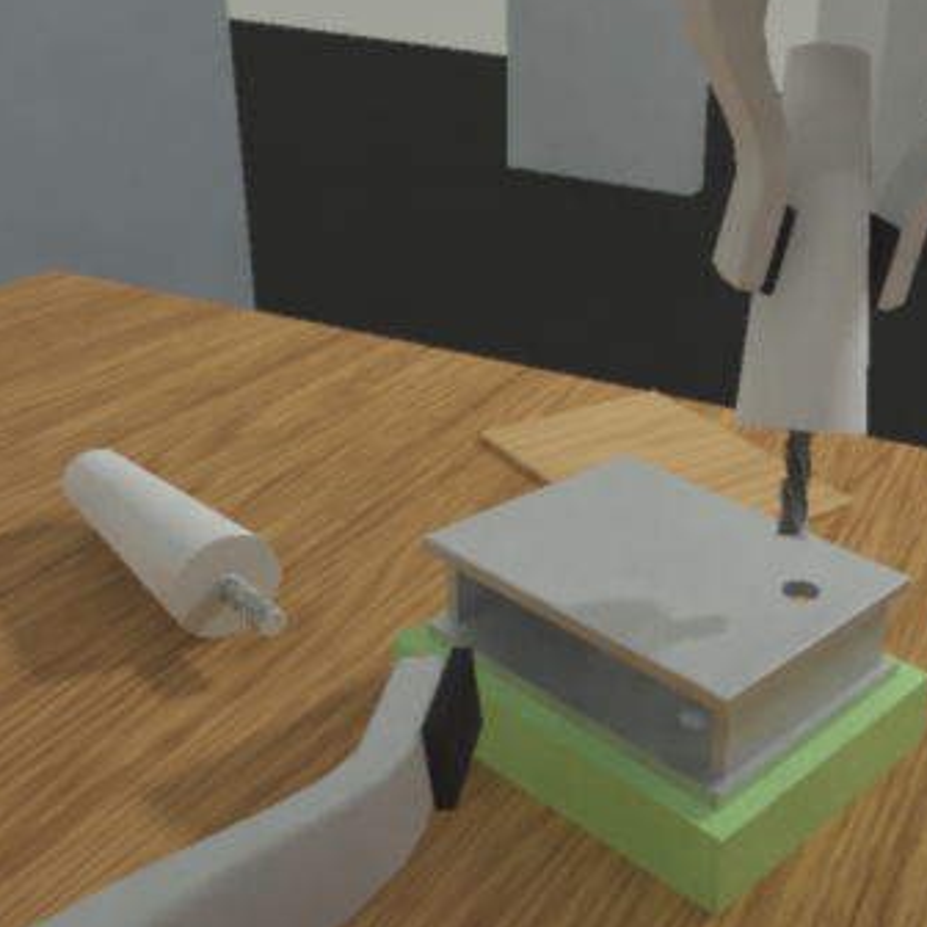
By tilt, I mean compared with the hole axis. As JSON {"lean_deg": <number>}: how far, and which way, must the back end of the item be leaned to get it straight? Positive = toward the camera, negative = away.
{"lean_deg": 23}
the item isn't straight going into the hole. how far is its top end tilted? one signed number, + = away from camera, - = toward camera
+23°
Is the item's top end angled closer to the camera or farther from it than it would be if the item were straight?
It's angled farther from the camera.
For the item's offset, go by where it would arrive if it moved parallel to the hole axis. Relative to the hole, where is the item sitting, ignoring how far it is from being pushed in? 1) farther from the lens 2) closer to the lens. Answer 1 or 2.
2
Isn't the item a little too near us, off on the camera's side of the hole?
Yes
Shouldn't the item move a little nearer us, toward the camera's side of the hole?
No
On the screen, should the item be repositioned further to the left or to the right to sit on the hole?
It should be repositioned further to the right.
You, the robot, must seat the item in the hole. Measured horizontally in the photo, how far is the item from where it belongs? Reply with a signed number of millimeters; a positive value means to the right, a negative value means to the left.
-2 mm
